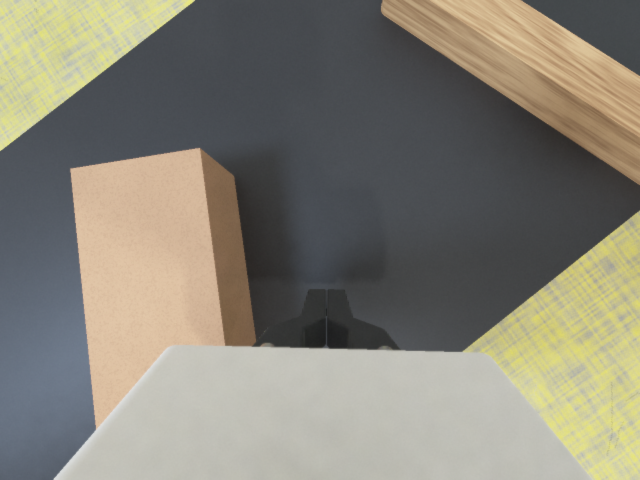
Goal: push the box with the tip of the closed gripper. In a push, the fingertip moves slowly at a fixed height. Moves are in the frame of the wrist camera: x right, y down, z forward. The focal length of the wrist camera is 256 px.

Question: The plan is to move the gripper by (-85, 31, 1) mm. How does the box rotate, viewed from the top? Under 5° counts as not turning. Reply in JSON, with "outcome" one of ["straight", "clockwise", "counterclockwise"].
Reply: {"outcome": "clockwise"}

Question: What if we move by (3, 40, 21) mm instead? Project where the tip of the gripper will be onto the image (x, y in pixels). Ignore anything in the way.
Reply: (331, 363)

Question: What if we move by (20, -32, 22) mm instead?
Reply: (359, 237)

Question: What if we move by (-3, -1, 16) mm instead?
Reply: (321, 293)
